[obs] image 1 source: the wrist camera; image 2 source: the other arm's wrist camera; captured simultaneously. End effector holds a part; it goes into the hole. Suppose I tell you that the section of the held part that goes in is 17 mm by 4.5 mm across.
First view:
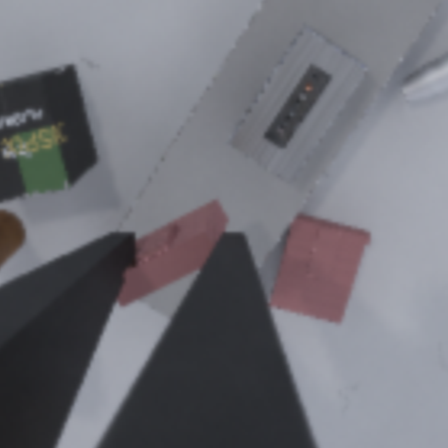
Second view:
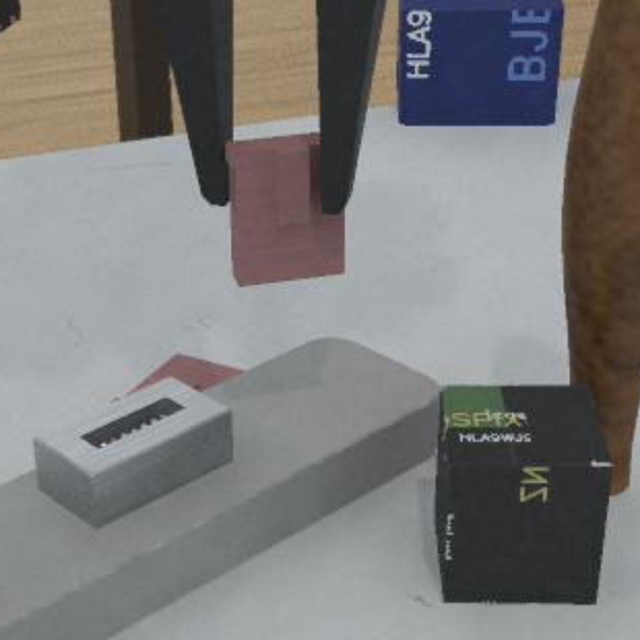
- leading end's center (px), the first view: (182, 229)
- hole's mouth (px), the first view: (297, 107)
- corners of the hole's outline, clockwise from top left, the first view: (311, 63), (332, 77), (283, 150), (262, 136)
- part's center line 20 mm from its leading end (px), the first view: (164, 266)
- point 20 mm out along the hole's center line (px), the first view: (294, 125)
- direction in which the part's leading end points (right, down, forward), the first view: [0.00, -0.23, 0.97]
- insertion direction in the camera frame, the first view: [0.00, -0.23, 0.97]
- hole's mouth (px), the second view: (133, 422)
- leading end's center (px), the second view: (288, 275)
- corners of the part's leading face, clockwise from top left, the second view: (232, 275), (336, 262), (344, 274), (238, 288)
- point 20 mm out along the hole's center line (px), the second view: (124, 307)
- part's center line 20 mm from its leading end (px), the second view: (286, 154)
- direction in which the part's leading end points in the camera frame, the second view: [0.03, 0.86, 0.52]
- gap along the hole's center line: 18 mm
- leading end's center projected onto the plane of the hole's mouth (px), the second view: (289, 375)
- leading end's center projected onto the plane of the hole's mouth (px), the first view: (195, 202)
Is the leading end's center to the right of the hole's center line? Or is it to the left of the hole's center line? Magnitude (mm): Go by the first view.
left, 20 mm
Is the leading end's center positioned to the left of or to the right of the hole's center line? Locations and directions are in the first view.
left
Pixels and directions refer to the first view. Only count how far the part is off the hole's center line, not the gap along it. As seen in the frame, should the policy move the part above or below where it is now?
Above
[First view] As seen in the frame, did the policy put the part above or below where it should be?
Below
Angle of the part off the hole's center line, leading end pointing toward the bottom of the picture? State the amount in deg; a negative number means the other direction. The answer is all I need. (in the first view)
0.0
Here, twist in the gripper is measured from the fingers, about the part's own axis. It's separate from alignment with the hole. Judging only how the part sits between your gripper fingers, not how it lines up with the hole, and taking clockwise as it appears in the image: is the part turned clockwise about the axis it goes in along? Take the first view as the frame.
No
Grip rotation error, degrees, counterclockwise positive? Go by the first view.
+27.7°
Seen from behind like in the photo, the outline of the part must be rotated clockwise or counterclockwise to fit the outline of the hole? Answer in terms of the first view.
counterclockwise
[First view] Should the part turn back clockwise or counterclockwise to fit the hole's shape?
counterclockwise
